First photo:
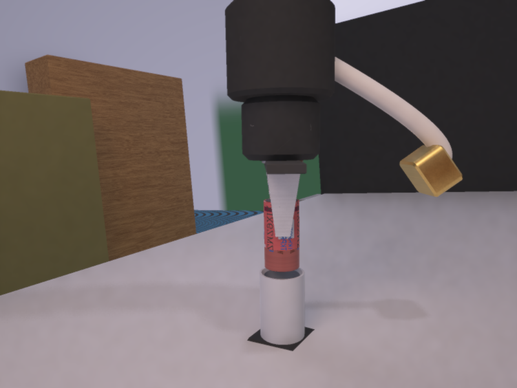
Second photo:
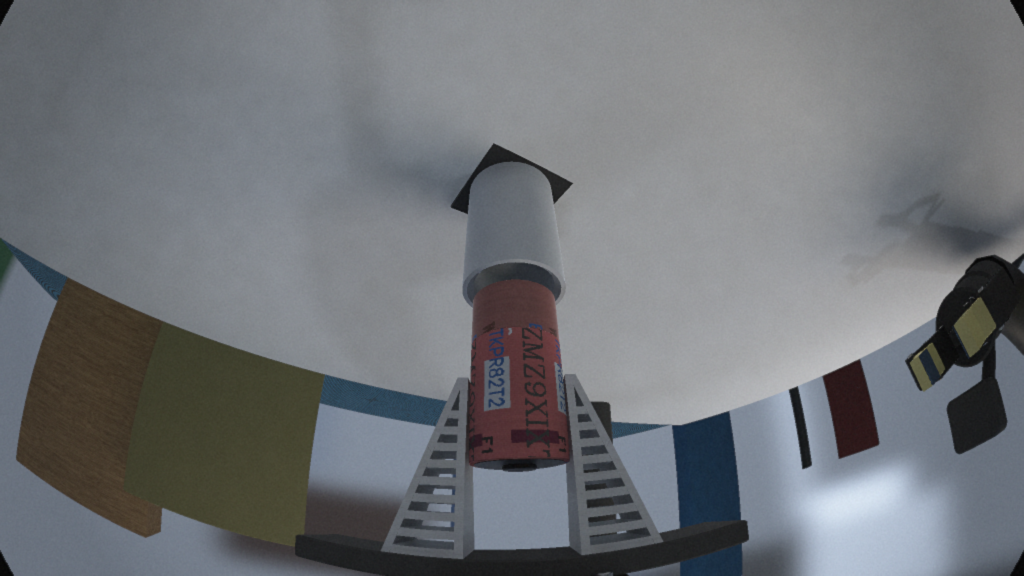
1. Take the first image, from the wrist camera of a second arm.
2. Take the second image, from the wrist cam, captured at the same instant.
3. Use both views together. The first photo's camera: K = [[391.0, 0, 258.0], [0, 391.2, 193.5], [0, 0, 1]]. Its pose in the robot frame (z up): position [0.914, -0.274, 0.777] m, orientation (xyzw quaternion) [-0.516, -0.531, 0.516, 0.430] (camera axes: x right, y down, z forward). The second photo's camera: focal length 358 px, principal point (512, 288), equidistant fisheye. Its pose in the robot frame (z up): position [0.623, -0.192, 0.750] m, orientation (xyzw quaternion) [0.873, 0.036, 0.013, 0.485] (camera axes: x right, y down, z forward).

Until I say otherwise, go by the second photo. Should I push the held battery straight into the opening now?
Yes. It's lined up and straight, so push it straight in.
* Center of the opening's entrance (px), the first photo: (281, 271)
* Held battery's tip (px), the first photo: (282, 266)
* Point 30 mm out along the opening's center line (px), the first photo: (281, 232)
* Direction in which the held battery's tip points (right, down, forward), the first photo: [0.02, 0.99, 0.14]
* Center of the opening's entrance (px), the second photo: (514, 292)
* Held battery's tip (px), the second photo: (514, 303)
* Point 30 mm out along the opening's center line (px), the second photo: (517, 380)
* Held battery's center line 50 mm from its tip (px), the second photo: (519, 465)
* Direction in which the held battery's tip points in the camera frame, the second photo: [-0.03, -0.82, 0.58]
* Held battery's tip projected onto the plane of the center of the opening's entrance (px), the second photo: (513, 292)
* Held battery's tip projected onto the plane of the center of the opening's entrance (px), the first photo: (282, 271)
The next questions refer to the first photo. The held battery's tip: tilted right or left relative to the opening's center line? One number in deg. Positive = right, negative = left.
0.1
